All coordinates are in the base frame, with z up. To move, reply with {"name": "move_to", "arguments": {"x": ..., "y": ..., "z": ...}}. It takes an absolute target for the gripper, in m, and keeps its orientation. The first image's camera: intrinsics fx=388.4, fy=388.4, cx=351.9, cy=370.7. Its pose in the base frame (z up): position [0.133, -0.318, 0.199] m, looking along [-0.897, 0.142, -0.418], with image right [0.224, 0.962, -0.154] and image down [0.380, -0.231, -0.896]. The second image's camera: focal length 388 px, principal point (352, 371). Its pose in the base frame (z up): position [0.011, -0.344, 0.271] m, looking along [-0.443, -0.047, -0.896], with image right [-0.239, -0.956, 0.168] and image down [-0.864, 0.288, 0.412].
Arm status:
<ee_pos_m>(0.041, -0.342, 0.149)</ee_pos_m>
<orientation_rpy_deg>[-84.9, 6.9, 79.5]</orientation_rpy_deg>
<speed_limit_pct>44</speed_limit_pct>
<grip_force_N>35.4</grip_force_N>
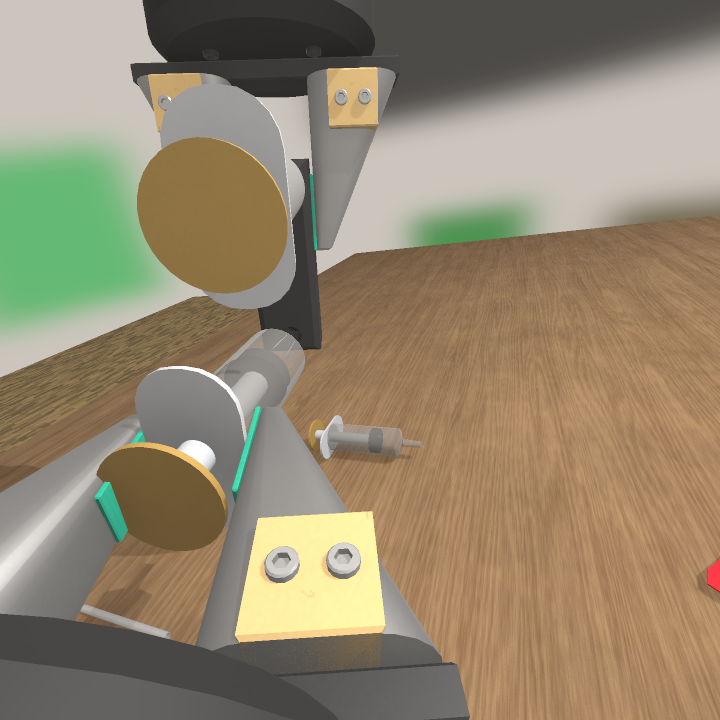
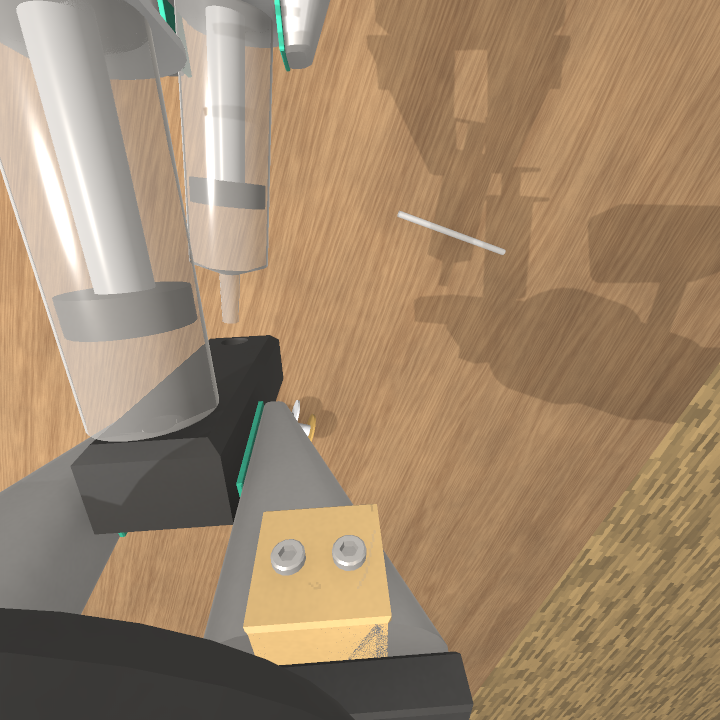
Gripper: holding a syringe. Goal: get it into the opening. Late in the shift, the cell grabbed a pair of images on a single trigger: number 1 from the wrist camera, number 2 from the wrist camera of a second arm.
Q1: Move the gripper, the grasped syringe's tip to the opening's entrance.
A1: {"name": "move_to", "arguments": {"x": 0.034, "y": -0.341, "z": 0.148}}
